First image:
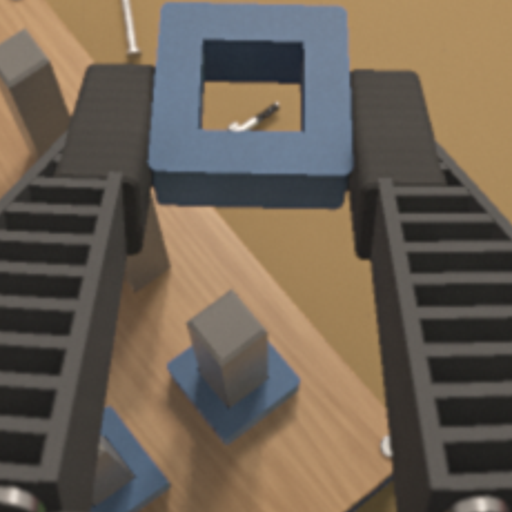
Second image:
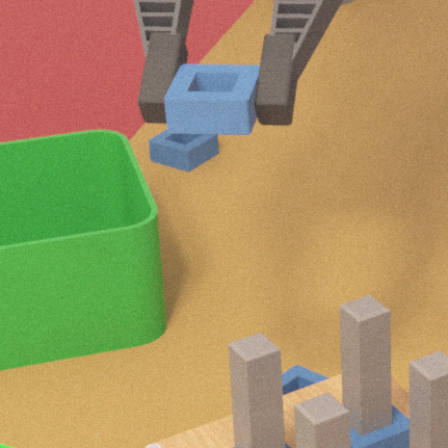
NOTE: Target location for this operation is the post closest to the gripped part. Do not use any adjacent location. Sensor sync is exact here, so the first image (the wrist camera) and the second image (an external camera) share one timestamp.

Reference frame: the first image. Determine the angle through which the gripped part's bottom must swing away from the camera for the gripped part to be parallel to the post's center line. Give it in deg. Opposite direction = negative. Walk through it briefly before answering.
Bottom at (251, 125)
10 mm back along its center line: (252, 89)
If it were straight, that would be at (250, 91)
The difference has a component of 1.3 px further from the camera
At about 6.74 px/mm, that's 1.3 / 6.74 = 0.2 mm
Its tail end leans asin(0.2 / 10) = 1° that way, so its bottom points nearer to the camera
So: 1
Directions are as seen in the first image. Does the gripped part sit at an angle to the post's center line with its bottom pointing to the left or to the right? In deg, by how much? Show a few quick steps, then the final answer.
Bottom at (251, 125)
10 mm back along its center line: (252, 89)
If it were straight, that would be at (250, 91)
The difference has a component of 1.9 px to the right
At about 7.68 px/mm, that's 1.9 / 7.68 = 0.2 mm
Its tail end leans asin(0.2 / 10) = 1° that way, so its bottom points to the left
So: left, 1°
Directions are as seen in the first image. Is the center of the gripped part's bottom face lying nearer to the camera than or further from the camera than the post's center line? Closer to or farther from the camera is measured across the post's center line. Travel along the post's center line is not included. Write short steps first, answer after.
The first image: bottom at (251, 125), post at (226, 326)
The second image: bottom at (217, 116), post at (254, 344)
Let g be the gap along the axis, d the offset away from the first image's camera, and s the offset to the right in the first image
s ≈ 6.9 mm
In the first image it looks 27.0 mm out along the axis: 0.27 g + 0.96 d - 0.06 s = 27.0
In the second image it looks 69.6 mm out along the axis: 0.85 g - 0.53 d + 0.06 s = 69.6
Solving: g = 84.4 mm, d = 4.8 mm
So: further
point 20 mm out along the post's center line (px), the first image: (222, 299)
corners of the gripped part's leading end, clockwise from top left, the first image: (166, 46), (339, 50), (344, 210), (154, 206)
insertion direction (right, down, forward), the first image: [0.00, 0.53, 0.85]
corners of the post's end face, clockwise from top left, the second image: (232, 342), (260, 332), (276, 346), (247, 356)
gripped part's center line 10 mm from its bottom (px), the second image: (214, 86)
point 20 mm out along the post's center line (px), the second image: (251, 291)
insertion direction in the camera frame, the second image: [0.00, 0.89, 0.45]
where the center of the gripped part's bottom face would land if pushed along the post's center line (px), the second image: (231, 352)
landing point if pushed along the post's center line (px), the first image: (256, 301)
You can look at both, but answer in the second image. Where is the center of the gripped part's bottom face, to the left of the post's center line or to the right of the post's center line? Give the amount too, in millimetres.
left, 7.4 mm
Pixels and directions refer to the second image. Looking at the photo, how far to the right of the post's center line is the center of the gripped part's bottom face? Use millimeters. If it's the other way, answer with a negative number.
-7.4
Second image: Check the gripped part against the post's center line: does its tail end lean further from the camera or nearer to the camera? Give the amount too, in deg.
nearer, 1°
